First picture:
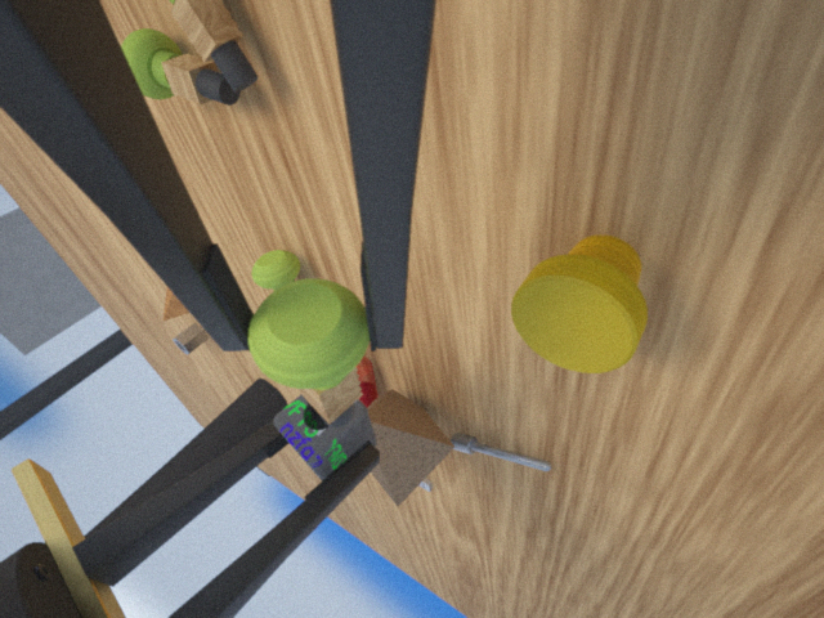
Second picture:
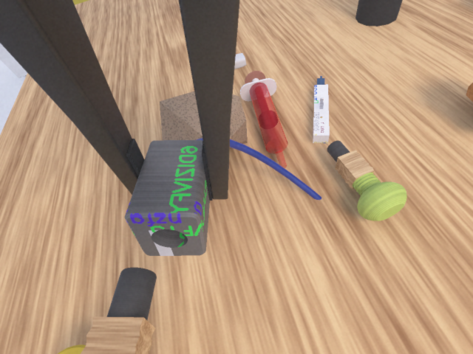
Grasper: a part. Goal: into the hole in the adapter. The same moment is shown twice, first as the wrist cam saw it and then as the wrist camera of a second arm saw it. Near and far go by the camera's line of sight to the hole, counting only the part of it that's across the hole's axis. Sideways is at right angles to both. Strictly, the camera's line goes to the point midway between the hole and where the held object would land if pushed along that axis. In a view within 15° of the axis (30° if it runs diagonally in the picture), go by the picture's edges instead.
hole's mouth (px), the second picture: (169,239)
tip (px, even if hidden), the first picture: (338,411)
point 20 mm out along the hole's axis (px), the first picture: (306,390)
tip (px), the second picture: (139,273)
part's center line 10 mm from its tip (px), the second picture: (130,308)
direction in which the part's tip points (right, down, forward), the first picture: [-0.01, 0.57, 0.82]

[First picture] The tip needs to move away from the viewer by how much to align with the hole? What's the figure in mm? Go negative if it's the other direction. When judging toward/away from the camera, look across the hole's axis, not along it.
7.3

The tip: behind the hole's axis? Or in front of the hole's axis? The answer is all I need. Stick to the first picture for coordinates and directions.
in front
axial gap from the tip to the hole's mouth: 10.3 mm
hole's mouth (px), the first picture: (320,413)
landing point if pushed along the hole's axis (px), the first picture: (343,422)
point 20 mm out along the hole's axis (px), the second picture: (157,302)

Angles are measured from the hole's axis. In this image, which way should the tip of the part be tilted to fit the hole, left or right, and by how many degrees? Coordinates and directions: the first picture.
Right, 2 degrees
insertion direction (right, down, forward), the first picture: [0.03, 0.56, 0.82]
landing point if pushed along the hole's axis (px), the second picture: (146,244)
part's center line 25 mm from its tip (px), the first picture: (326,377)

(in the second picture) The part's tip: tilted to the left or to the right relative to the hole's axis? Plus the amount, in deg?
1° right
